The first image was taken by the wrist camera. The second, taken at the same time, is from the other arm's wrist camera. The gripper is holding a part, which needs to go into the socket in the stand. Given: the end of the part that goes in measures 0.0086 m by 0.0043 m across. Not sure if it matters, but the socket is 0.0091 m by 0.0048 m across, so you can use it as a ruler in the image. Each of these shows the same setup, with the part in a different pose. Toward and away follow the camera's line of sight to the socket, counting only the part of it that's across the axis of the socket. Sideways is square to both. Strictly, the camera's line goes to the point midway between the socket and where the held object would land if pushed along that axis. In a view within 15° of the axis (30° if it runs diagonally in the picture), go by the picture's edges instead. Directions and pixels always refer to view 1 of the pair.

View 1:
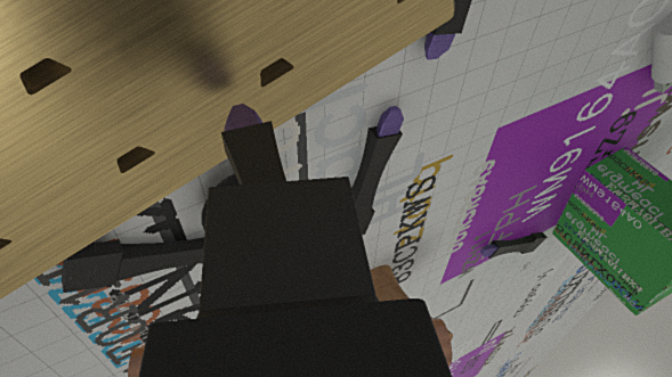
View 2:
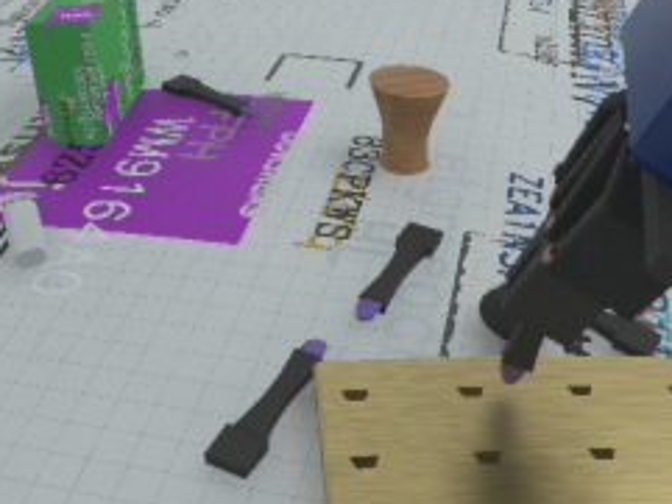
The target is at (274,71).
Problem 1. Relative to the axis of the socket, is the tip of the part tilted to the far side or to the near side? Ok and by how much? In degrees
Far side, 4 deg

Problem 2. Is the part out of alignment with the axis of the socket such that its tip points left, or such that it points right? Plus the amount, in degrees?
Right, 8 deg
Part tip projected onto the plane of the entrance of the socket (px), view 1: (231,96)

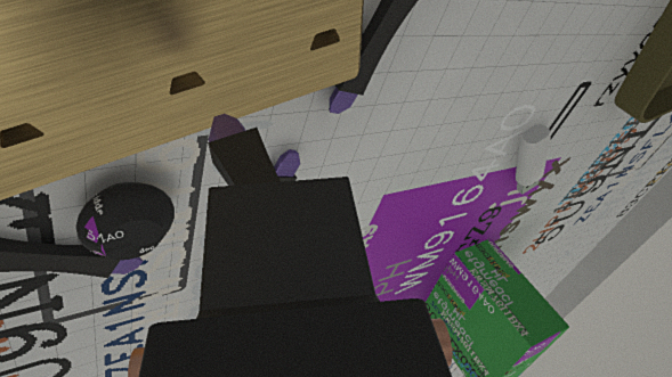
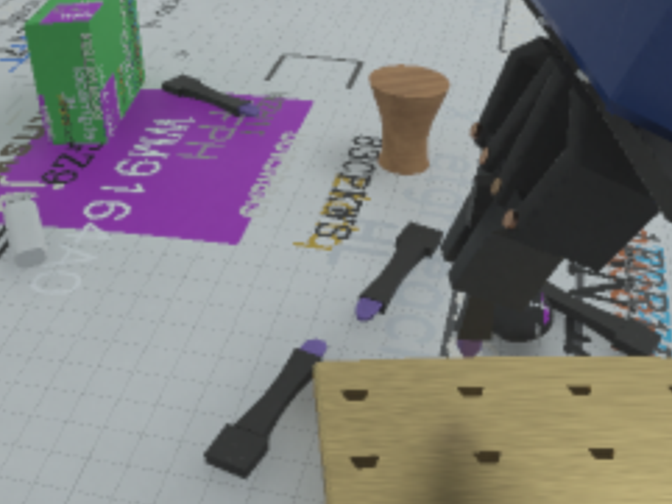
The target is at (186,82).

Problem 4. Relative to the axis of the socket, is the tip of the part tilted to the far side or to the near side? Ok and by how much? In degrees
Far side, 2 deg

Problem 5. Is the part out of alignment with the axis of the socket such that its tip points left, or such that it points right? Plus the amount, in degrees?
0 deg
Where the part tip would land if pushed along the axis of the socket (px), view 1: (198,79)

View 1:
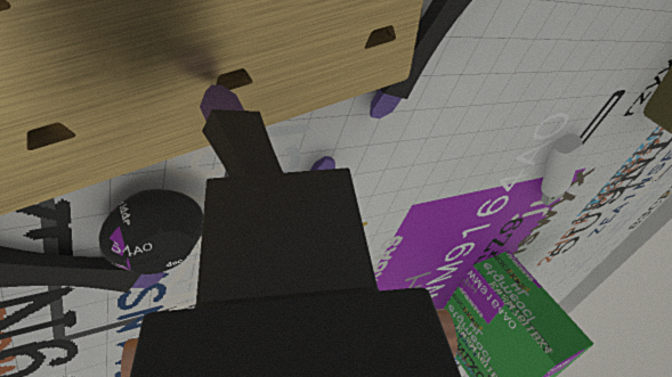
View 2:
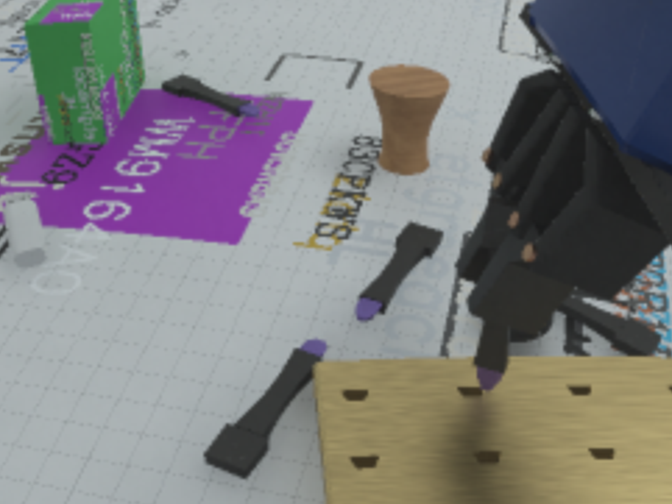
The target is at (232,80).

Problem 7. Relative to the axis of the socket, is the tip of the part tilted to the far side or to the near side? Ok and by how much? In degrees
Near side, 7 deg

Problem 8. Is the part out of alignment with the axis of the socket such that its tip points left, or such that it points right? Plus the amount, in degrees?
Right, 3 deg
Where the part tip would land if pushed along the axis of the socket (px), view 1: (211,82)

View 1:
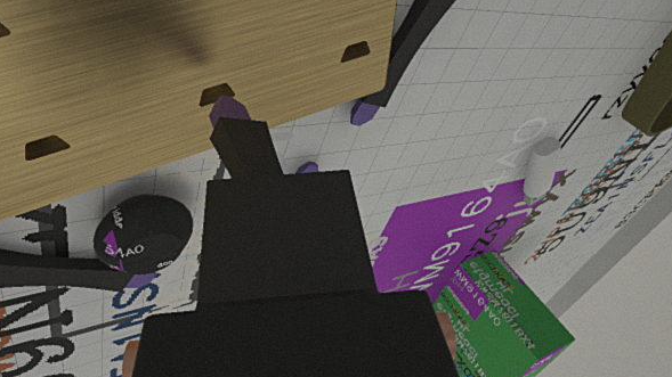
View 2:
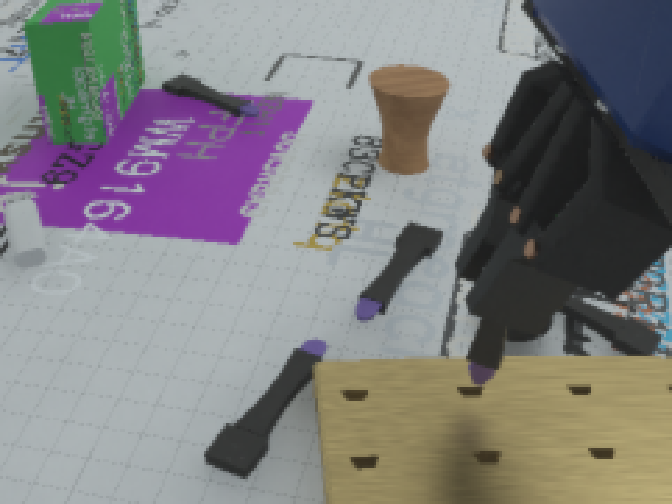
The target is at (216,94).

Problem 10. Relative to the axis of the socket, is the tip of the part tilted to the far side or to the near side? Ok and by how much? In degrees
Near side, 2 deg

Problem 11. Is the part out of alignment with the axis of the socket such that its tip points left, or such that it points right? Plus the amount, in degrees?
Right, 5 deg
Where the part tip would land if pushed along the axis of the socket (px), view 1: (213,79)
